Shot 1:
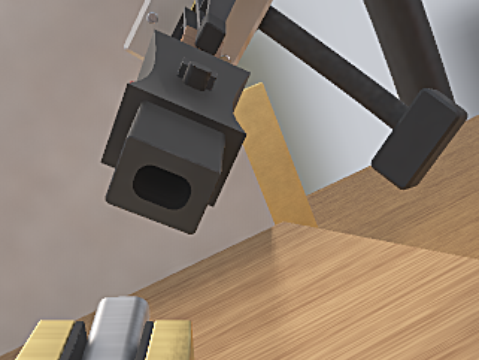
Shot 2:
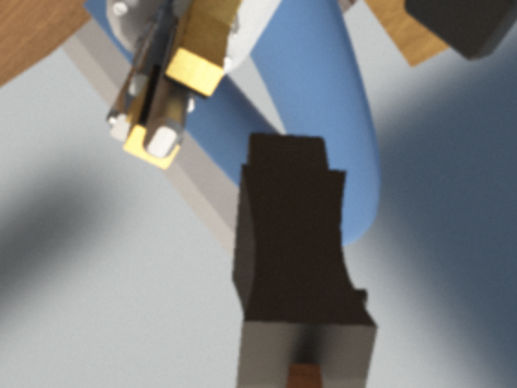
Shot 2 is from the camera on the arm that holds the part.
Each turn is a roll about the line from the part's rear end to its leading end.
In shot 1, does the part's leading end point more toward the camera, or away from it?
Toward
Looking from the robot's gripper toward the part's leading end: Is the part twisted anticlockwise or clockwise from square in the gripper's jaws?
Clockwise
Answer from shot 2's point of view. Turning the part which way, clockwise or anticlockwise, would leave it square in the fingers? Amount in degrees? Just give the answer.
6 degrees anticlockwise
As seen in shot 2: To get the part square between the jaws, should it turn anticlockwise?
Yes
